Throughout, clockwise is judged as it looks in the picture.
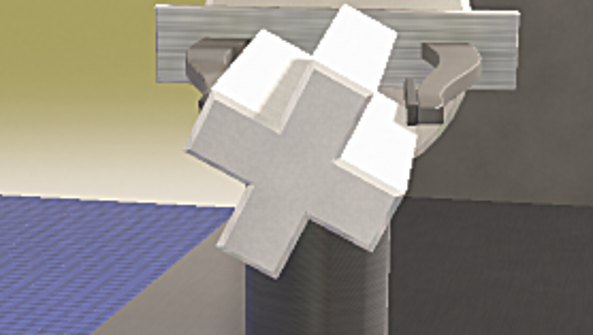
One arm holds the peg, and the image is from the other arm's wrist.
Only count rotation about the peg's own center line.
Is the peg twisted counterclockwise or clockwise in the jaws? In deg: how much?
Clockwise, 26.8 degrees

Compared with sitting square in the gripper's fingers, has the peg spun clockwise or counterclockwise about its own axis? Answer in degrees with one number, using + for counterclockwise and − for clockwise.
-26.8

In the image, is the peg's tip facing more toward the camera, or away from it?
Toward
